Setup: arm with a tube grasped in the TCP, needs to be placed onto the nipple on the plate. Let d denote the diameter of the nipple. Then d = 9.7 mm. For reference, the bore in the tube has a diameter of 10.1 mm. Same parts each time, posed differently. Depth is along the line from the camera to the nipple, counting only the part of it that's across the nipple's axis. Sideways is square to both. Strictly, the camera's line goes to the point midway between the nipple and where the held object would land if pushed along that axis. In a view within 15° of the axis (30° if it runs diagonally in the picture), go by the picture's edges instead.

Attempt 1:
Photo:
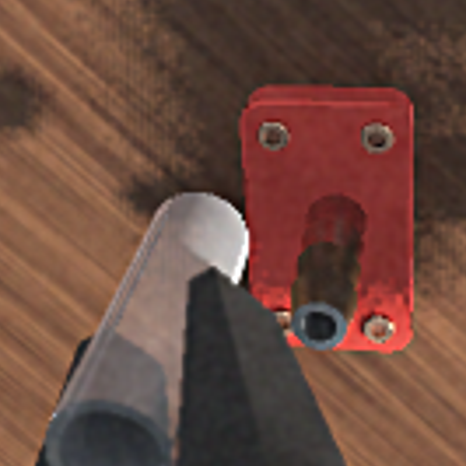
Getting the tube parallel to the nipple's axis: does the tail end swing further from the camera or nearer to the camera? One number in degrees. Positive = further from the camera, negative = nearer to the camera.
0
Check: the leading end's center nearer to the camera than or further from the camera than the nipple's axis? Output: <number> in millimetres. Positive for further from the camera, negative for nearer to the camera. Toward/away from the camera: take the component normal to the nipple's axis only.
-13.5
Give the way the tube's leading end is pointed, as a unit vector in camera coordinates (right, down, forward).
[0.21, -0.36, 0.91]

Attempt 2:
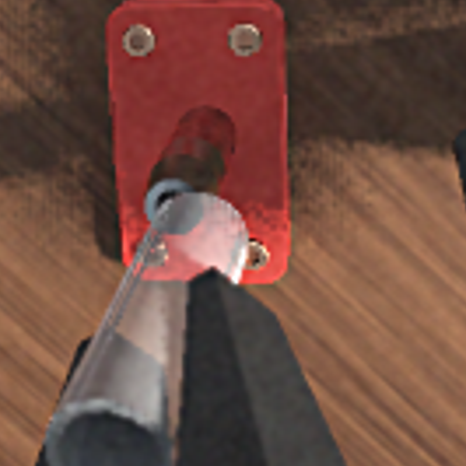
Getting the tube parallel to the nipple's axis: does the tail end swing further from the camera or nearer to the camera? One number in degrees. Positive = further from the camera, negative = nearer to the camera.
-7
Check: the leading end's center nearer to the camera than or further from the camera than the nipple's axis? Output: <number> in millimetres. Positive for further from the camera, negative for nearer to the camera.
+1.1
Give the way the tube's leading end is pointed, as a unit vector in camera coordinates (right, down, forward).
[0.21, -0.36, 0.91]

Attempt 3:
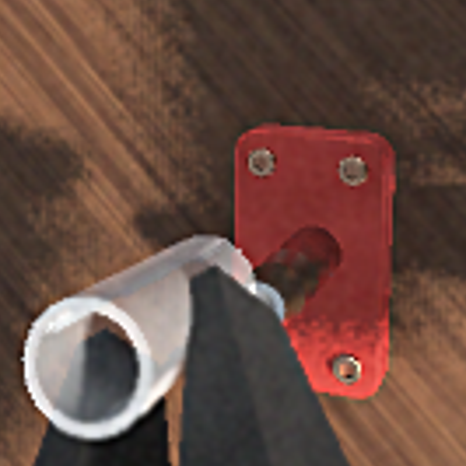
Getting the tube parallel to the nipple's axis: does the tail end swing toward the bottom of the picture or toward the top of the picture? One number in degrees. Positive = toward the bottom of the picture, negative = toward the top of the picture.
+7
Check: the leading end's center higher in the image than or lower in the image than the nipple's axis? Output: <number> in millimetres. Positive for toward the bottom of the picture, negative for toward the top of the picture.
-10.0
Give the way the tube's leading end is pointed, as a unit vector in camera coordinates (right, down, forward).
[0.29, 0.02, 0.96]

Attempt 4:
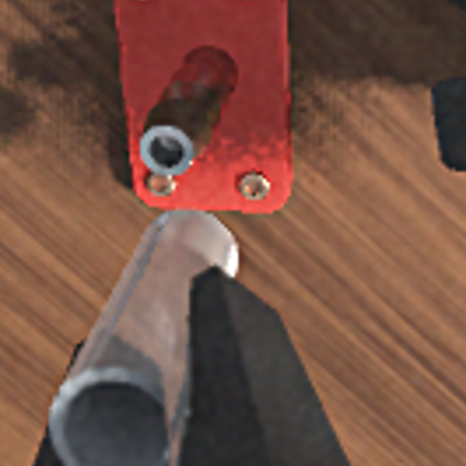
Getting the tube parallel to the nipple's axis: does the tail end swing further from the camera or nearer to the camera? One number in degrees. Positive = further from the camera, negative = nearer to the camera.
+9
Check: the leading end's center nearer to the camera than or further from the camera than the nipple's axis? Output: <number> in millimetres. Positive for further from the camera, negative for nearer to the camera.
+5.7
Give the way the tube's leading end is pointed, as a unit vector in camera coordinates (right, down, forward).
[0.16, -0.23, 0.96]
